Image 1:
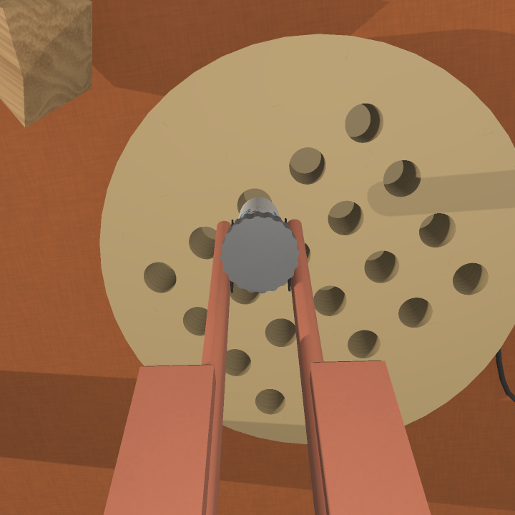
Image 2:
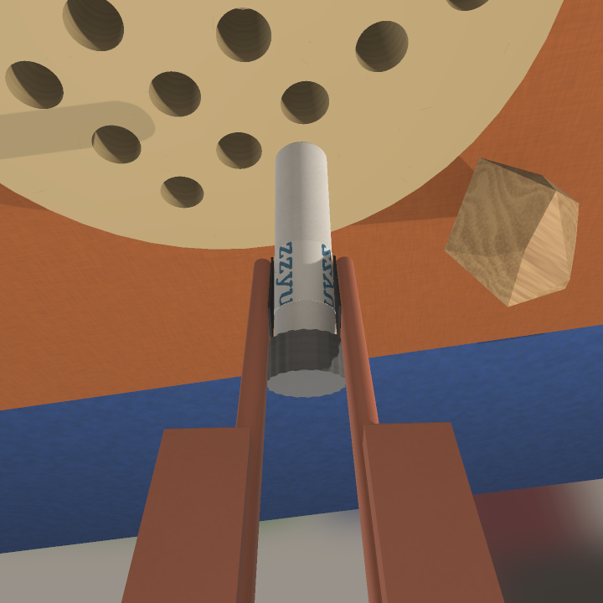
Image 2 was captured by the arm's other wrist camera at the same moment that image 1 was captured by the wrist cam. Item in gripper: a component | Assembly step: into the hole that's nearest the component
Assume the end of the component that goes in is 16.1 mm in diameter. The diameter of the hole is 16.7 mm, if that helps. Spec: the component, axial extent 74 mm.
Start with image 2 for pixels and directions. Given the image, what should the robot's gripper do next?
Tilt the component's rear end 4° right and 6° to the near side, pivoting on its tip. Shift the component 3.7 mm right and 1.1 mm to the near side. Then push it straight in.
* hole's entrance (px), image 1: [254, 205]
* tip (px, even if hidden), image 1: [258, 216]
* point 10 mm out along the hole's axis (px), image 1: [253, 210]
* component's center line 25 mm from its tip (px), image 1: [259, 225]
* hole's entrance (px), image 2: [305, 103]
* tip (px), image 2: [300, 158]
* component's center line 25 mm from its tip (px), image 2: [302, 223]
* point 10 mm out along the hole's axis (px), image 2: [307, 121]
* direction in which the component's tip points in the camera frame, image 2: [-0.02, -0.88, 0.48]
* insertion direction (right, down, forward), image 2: [-0.09, -0.82, 0.57]
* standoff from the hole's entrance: 26.3 mm
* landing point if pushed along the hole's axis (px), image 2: [294, 107]
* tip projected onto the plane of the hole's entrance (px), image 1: [262, 202]
